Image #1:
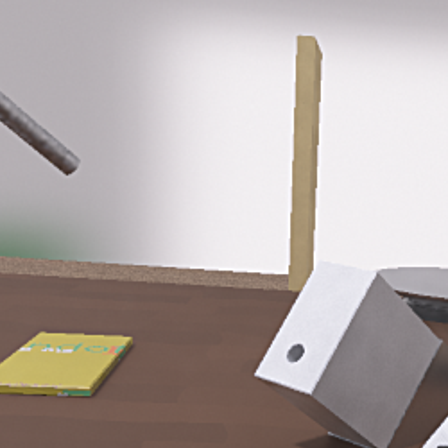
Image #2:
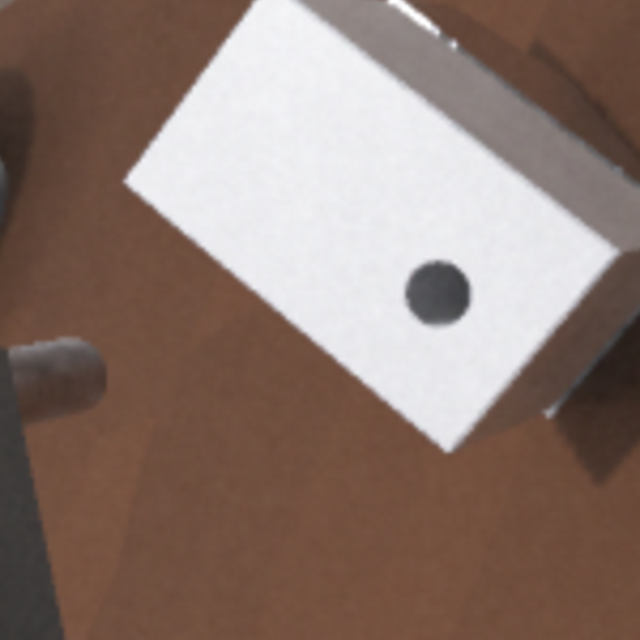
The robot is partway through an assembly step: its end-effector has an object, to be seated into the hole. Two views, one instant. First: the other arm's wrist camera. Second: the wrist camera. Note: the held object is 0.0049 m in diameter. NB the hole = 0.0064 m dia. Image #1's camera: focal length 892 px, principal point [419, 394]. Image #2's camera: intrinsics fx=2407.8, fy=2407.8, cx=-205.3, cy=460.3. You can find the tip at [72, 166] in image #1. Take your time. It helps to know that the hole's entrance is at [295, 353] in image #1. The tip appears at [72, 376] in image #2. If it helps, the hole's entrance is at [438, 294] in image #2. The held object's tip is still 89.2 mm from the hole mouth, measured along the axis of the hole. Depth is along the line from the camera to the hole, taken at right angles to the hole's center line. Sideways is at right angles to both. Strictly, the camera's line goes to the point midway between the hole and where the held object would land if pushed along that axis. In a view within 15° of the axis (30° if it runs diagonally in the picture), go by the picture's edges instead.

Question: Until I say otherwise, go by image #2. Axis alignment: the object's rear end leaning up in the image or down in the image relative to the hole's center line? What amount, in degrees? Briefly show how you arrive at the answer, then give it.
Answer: Tip at [72, 376]
10 mm back along its center line: [8, 389]
If it were straight, that would be at [8, 389]
The difference has a component of 0.4 px up in the image
At about 16.18 px/mm, that's 0.4 / 16.18 = 0.0 mm
Its rear end leans asin(0.0 / 10) = 0° that way
Answer: 0°
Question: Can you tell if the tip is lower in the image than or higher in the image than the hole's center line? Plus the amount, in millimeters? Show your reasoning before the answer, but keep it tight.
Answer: Tip at [72, 376], hole at [438, 294]
Gap along the axis ≈ 89.2 mm
Pushed straight in, it lands at [432, 298]
Its miss has a component of 4.0 px down in the image
Scale that way ≈ 10.32 px/mm
Offset = 4.0 / 10.32 = 0.4 mm
Answer: 0.4 mm lower
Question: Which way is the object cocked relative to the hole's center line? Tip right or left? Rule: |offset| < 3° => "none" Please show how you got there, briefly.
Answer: Tip at [72, 376]
10 mm back along its center line: [8, 389]
If it were straight, that would be at [8, 389]
The difference has a component of 0.1 px right
At about 14.88 px/mm, that's 0.1 / 14.88 = 0.0 mm
Its rear end leans asin(0.0 / 10) = 0° that way
Answer: none
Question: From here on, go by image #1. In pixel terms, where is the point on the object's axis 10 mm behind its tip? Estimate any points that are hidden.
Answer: [37, 137]
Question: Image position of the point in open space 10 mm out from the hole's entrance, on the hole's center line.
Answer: [276, 337]
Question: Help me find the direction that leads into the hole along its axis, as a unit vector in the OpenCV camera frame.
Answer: [0.46, 0.44, 0.77]
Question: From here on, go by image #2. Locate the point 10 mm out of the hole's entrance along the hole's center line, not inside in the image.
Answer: [410, 300]
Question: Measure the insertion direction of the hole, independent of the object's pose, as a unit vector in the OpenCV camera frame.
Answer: [0.49, -0.12, 0.86]
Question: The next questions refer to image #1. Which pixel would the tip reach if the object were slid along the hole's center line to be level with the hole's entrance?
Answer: [294, 352]
